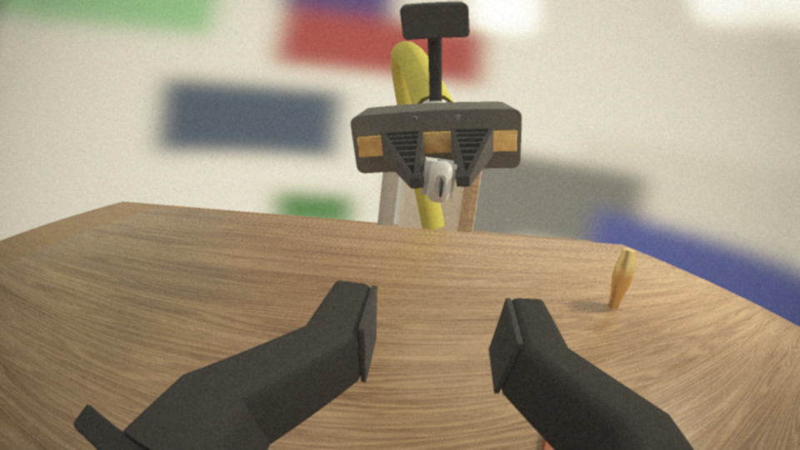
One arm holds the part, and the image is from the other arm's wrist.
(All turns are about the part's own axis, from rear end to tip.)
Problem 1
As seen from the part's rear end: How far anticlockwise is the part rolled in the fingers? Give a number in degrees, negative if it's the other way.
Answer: 10

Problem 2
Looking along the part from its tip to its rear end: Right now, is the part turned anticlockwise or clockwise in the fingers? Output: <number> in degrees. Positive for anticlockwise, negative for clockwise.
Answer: -10
